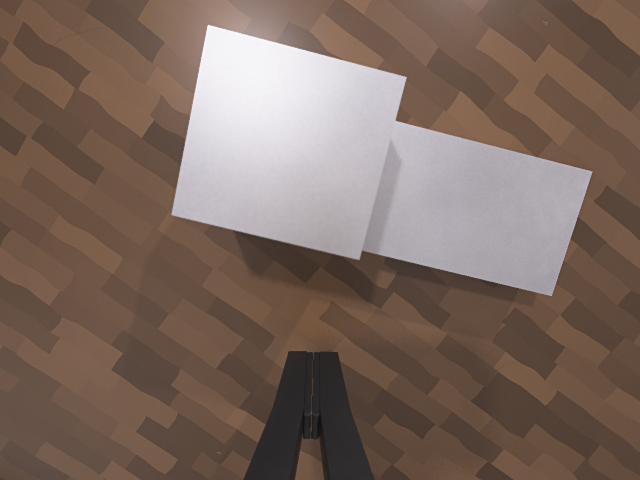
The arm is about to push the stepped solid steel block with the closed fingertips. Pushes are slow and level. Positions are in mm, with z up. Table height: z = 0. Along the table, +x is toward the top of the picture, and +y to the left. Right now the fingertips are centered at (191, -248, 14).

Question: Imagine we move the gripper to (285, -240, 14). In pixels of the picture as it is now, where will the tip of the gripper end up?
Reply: (291, 127)

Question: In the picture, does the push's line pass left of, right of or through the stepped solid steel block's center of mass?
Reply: Left of it

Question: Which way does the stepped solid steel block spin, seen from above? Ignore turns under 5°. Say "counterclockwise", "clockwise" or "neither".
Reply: clockwise

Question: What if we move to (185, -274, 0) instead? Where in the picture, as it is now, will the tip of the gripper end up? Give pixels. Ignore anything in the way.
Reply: (369, 357)

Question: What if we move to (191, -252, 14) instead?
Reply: (323, 361)

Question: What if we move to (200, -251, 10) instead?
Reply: (321, 337)
